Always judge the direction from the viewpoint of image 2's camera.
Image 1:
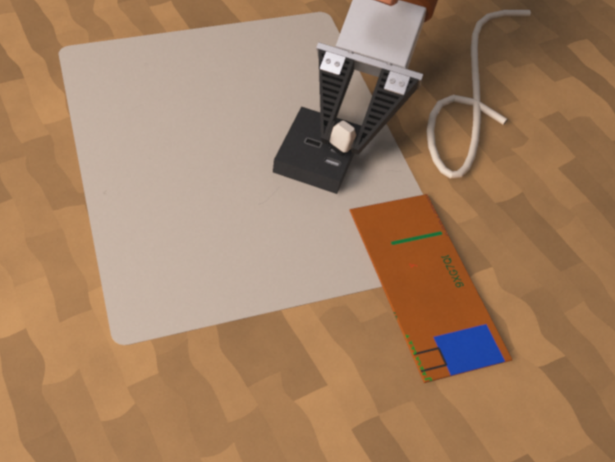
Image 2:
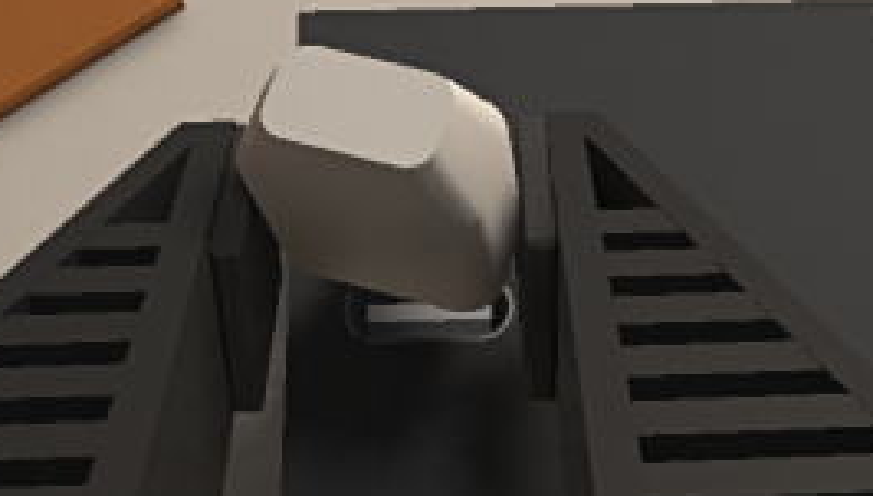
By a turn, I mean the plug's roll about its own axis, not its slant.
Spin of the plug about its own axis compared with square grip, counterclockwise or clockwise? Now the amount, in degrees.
clockwise, 19°
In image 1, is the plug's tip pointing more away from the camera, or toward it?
away
